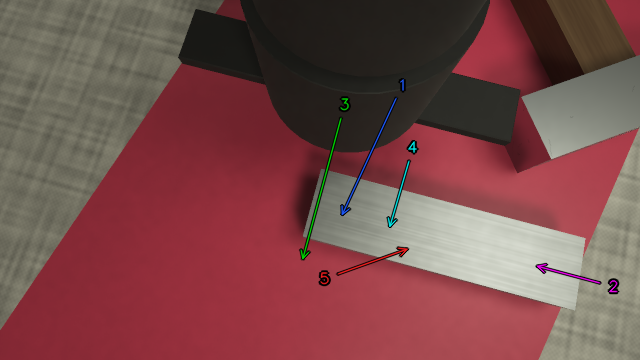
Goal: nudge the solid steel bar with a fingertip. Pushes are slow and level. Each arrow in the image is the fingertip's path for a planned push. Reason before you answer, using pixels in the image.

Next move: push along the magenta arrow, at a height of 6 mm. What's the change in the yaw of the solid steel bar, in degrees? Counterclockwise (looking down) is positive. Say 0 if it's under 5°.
Center of mass: [438, 238]
Path: [599, 282] to [537, 266]
The line of the push goes through the center of mass.
That leaves almost no lever to turn it.
Answer: 0
